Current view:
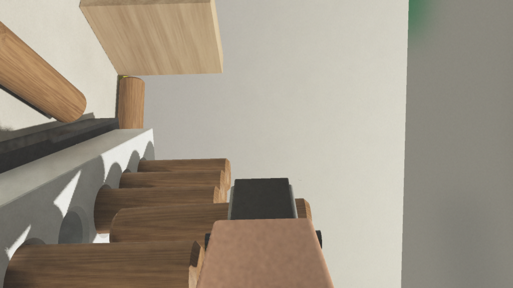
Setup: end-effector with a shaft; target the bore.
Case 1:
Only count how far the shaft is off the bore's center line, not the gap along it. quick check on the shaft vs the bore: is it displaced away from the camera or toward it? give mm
toward the camera, 2 mm
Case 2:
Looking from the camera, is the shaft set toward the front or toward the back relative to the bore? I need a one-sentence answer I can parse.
It is set toward the front.
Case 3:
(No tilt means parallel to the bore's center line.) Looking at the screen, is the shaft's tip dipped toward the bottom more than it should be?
Yes
